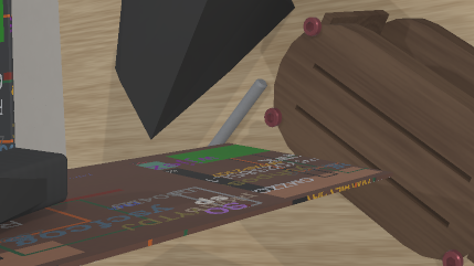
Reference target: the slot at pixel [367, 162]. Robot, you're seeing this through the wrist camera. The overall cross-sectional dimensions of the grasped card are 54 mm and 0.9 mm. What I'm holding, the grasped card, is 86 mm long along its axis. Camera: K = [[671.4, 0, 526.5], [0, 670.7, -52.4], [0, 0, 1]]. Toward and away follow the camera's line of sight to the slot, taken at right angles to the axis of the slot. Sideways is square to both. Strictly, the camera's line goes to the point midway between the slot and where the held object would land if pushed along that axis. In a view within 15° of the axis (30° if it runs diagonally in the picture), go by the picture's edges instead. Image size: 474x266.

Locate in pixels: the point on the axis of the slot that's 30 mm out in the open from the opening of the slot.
(282,195)
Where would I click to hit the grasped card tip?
(304,158)
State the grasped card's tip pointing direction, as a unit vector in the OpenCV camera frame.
[0.47, 0.11, 0.88]
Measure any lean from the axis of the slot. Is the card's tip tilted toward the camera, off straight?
Yes.
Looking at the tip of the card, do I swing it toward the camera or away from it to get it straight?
Away
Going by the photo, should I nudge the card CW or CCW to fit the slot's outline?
Nudge it 26.8° CW.
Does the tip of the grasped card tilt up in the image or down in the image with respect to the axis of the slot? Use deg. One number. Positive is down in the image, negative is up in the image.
5.1
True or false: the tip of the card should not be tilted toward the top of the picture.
False
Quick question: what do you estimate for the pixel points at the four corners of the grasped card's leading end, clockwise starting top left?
(232,143), (388,171), (388,175), (232,147)
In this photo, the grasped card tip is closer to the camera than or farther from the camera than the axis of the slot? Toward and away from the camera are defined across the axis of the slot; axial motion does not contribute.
Farther
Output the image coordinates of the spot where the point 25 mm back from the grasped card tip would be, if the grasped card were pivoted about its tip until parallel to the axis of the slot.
(219,186)
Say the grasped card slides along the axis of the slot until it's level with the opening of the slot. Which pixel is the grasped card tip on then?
(350,142)
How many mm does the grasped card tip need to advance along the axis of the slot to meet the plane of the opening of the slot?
17 mm
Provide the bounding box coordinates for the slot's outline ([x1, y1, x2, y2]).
[297, 106, 447, 225]
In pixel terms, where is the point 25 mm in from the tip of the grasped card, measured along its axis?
(212,177)
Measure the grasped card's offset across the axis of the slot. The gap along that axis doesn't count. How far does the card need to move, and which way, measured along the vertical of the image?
6 mm toward the bottom
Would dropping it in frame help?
Yes
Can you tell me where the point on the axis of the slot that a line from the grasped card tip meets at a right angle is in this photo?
(322,180)
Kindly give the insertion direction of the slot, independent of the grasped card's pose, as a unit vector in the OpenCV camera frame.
[0.40, 0.05, 0.92]
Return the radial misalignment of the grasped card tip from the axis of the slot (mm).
7
